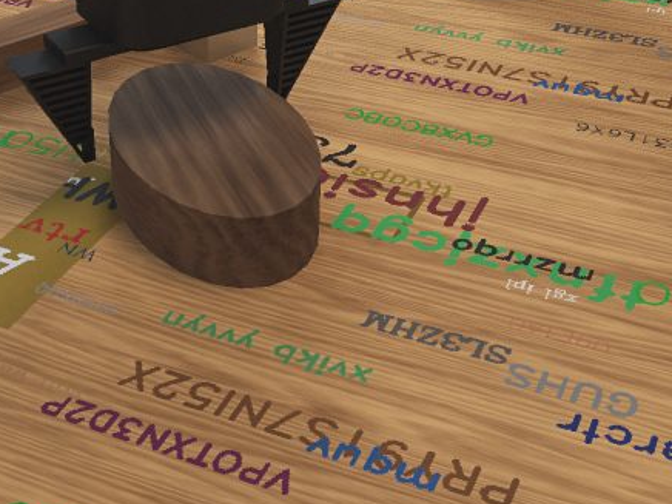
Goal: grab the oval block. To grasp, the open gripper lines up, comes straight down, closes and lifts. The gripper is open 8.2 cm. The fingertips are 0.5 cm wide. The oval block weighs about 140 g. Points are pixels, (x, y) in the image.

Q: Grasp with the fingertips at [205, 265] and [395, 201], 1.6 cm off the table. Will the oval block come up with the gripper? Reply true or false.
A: false
